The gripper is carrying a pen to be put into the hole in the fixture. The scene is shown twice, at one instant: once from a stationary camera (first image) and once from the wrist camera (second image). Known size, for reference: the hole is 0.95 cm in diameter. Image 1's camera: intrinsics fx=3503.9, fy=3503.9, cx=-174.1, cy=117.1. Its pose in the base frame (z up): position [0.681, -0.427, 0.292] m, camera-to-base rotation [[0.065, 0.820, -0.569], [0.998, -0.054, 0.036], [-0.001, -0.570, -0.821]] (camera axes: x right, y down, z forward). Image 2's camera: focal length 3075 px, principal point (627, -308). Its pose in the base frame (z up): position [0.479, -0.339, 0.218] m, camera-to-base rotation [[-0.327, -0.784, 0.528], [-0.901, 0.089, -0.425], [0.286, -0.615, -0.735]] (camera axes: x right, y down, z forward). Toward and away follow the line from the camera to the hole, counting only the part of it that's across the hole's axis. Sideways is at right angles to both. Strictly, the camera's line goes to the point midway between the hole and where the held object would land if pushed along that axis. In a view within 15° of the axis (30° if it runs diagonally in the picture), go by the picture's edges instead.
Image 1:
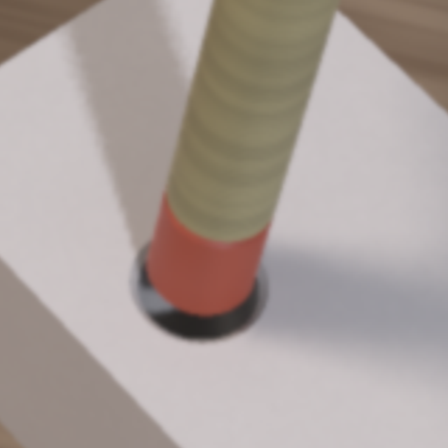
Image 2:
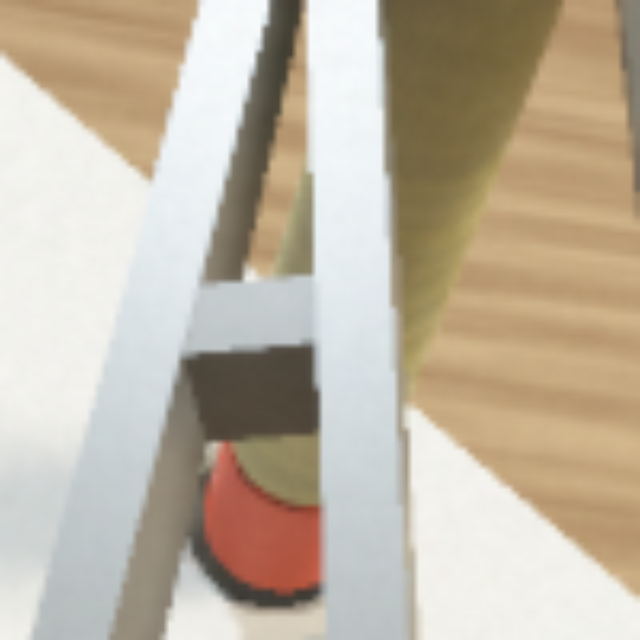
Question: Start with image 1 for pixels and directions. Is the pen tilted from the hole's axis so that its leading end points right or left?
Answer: Left

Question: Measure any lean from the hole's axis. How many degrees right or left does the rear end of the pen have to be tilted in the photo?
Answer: 3.4° left.
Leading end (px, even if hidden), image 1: (199, 274)
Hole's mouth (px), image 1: (199, 283)
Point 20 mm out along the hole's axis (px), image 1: (222, 137)
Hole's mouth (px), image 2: (274, 519)
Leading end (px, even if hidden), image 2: (278, 524)
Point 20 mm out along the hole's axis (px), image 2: (355, 352)
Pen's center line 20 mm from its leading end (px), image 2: (336, 353)
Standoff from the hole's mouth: 0.6 mm
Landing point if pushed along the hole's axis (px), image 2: (276, 528)
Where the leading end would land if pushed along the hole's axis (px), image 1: (198, 278)
